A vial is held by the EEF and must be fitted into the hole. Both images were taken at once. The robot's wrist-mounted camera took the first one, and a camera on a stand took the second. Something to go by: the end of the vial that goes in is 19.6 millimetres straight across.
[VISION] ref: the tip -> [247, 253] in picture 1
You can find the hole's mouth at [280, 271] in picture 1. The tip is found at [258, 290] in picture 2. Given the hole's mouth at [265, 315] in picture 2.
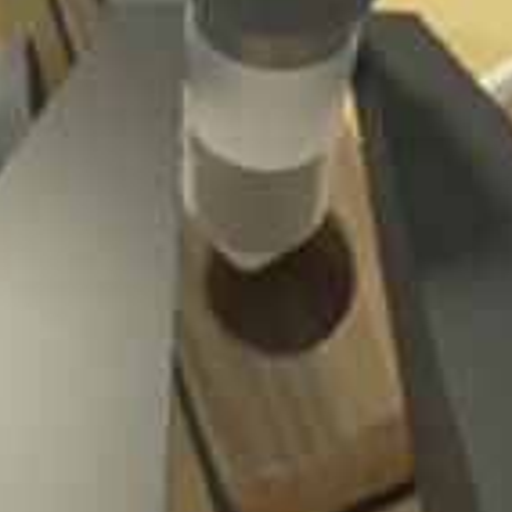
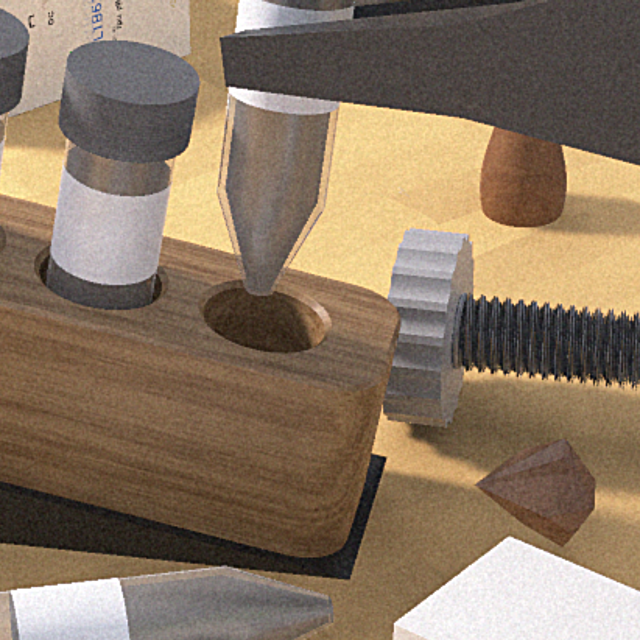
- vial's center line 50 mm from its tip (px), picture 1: [271, 28]
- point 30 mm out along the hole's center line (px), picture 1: [270, 182]
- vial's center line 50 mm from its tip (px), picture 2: [294, 21]
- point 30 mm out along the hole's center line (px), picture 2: [293, 172]
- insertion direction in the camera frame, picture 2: [-0.20, 0.79, 0.58]
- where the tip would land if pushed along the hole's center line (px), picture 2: [252, 324]
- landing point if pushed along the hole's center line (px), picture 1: [250, 271]
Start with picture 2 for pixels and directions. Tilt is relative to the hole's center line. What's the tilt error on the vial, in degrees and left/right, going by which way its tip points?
3° right
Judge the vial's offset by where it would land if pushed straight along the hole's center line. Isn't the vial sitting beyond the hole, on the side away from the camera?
No
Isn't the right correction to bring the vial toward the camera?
No
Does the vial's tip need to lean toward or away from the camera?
It needs to lean away from the camera.
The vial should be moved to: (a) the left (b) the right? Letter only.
b
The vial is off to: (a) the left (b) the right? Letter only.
a
